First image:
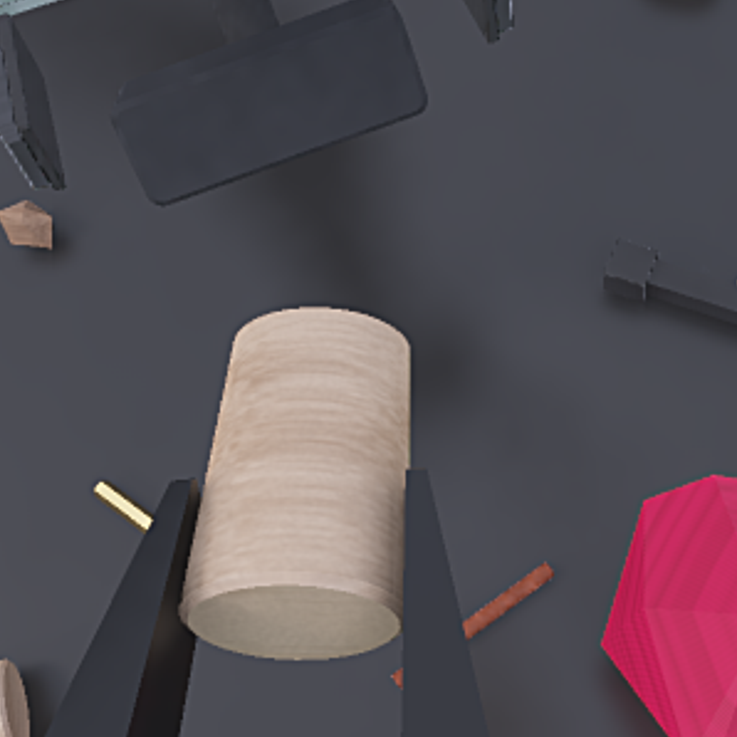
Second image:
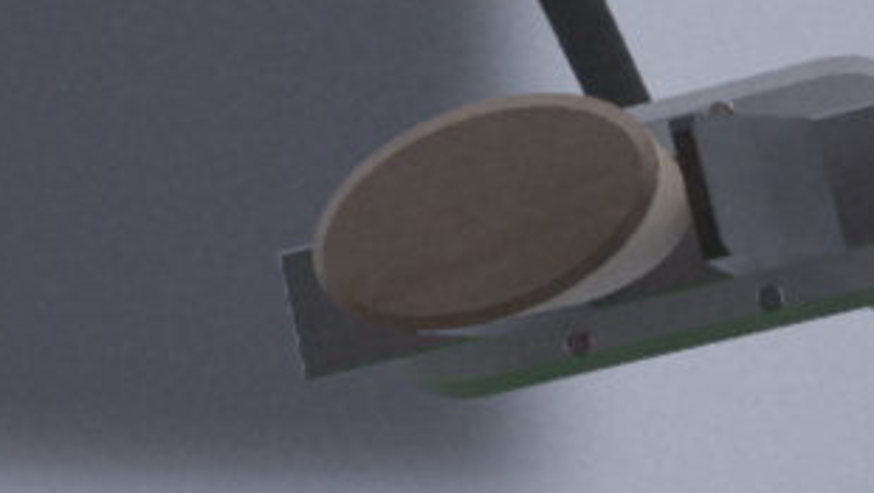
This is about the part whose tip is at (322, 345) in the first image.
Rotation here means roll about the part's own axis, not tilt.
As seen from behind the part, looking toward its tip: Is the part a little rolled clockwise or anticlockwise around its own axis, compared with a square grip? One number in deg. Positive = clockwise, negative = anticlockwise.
6
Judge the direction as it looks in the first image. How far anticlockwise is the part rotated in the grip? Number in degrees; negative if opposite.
-6
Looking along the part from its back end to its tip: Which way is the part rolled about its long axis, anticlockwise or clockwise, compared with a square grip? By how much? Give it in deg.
clockwise, 6°
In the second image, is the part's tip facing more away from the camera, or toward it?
toward
